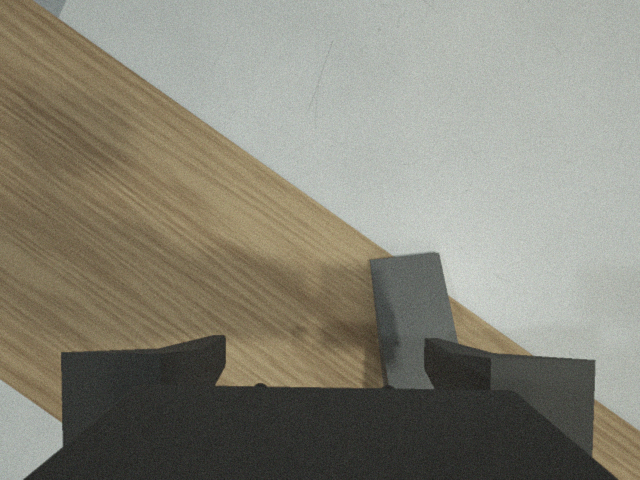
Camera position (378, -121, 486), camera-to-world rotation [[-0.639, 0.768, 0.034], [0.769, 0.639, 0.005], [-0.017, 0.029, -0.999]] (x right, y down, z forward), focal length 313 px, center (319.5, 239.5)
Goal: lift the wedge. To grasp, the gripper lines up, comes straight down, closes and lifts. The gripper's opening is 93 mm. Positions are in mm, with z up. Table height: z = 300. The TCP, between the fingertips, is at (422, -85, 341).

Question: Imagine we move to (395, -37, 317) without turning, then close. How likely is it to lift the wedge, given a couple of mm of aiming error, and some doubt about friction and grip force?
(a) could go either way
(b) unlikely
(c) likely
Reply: a

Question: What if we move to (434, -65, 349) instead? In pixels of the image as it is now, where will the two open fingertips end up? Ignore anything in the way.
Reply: (237, 407) and (447, 410)

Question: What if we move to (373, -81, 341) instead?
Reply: (297, 277) and (499, 279)

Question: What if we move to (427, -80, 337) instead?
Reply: (230, 361) and (422, 364)
